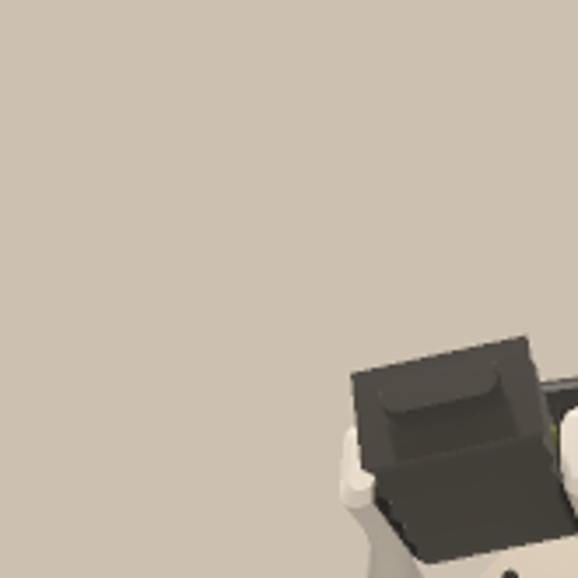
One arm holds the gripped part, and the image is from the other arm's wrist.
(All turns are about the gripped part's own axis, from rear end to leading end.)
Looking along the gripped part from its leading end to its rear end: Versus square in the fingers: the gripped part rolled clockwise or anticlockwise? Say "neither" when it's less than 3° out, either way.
Anticlockwise

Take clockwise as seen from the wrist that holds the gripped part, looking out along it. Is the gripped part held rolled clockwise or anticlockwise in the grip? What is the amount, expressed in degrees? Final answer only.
Clockwise, 10°

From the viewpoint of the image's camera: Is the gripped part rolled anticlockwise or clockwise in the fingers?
Anticlockwise
